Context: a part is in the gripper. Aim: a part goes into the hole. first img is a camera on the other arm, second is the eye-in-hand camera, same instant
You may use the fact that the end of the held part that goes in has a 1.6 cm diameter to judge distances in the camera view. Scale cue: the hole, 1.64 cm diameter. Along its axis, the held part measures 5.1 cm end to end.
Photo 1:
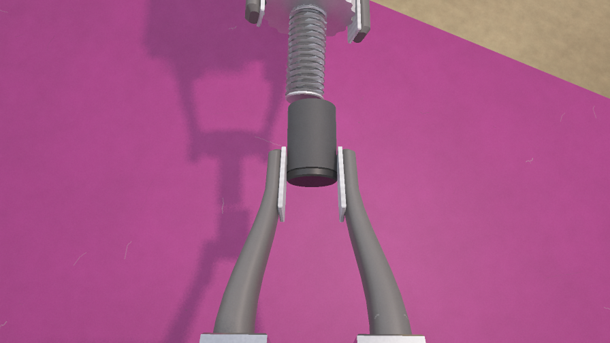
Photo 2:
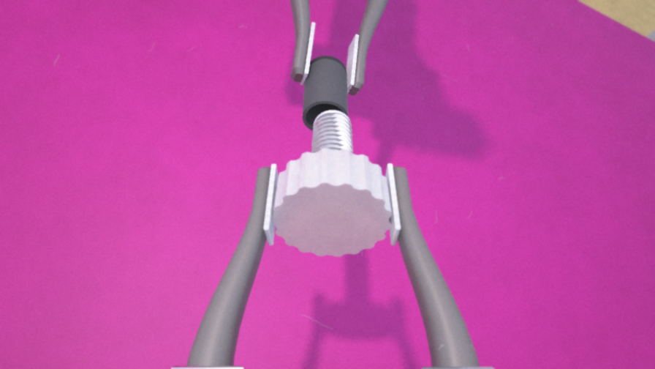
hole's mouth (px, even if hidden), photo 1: (311, 109)
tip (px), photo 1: (304, 100)
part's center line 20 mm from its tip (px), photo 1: (306, 53)
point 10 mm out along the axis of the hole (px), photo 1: (311, 86)
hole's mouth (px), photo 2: (325, 118)
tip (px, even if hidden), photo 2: (332, 124)
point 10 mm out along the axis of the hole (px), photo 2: (324, 136)
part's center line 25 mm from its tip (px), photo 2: (332, 166)
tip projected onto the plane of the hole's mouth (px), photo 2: (332, 118)
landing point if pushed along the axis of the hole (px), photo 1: (304, 108)
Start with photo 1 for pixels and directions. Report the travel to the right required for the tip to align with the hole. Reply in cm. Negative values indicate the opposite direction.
0.30
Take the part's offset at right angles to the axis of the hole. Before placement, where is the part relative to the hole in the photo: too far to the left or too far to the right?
It's too far to the left.
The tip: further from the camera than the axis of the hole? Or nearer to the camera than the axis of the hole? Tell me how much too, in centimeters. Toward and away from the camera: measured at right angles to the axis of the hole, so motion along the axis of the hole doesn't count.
nearer, 0.06 cm
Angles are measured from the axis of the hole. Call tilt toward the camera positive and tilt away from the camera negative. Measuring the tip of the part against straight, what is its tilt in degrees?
-8°
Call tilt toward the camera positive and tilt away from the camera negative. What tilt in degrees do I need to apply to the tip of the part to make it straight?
+8°
